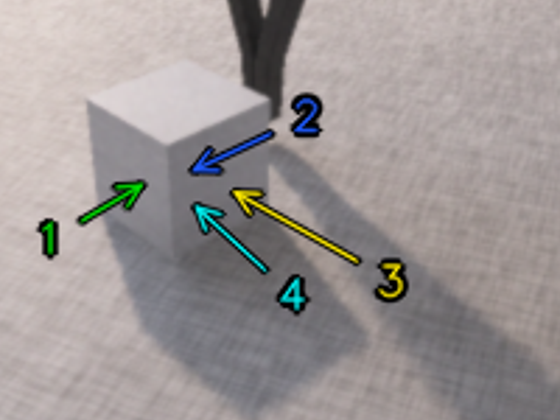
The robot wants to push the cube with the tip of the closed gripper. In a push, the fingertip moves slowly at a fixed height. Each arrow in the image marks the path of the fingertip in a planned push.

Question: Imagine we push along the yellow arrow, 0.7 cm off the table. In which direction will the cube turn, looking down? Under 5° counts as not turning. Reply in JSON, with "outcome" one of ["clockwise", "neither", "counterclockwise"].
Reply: {"outcome": "counterclockwise"}
